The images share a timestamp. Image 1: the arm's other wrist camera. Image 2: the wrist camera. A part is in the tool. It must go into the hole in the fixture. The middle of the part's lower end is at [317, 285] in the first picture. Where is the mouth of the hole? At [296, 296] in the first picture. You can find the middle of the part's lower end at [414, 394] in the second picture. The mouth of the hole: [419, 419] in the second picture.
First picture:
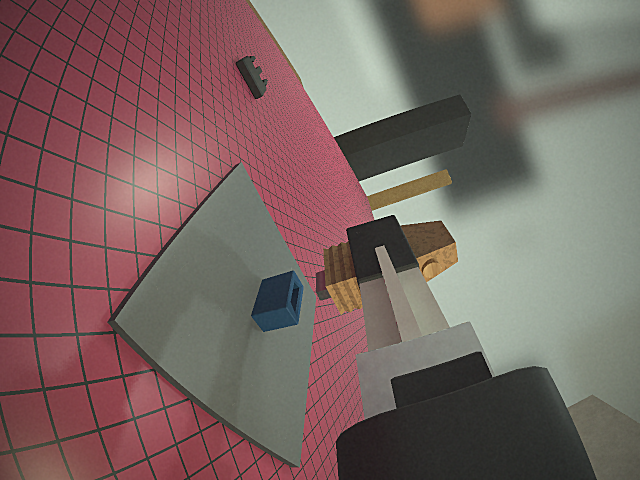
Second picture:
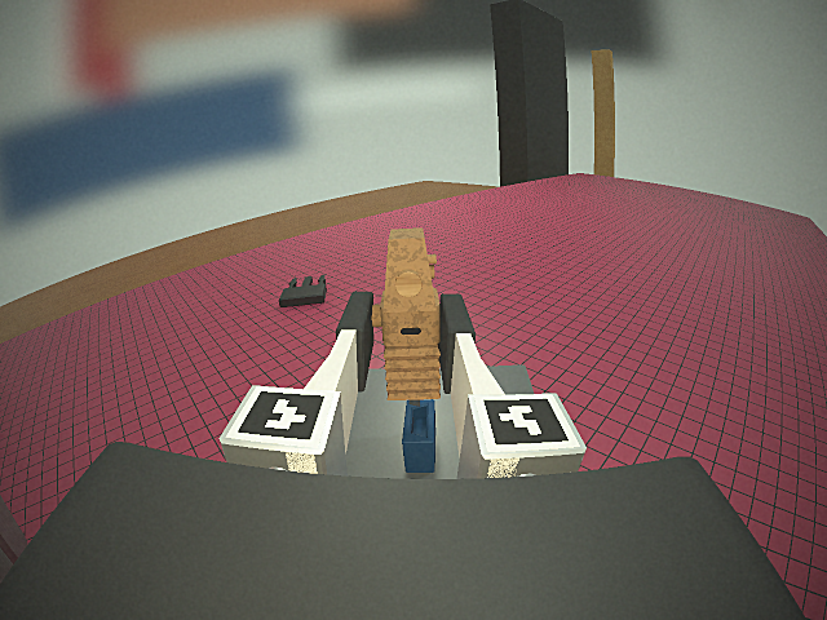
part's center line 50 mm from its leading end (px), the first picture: [431, 247]
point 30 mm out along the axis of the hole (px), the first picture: [362, 277]
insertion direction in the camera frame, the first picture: [-0.92, 0.31, 0.26]
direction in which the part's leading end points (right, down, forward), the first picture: [-0.92, 0.33, 0.20]
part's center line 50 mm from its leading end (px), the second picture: [408, 259]
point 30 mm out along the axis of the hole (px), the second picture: [414, 351]
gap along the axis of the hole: 10.5 mm
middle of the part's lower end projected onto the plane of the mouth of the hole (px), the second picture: [416, 416]
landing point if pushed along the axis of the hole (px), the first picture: [295, 291]
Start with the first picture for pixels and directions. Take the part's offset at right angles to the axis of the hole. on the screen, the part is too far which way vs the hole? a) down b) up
b
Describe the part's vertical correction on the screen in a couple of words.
Move it down
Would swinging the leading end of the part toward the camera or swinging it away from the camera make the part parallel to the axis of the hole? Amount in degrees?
away, 3°
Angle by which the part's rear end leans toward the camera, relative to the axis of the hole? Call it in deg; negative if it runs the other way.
-3
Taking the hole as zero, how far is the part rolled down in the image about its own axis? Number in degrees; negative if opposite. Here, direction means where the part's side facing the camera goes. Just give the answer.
4
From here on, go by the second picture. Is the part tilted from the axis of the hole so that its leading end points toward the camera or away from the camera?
toward
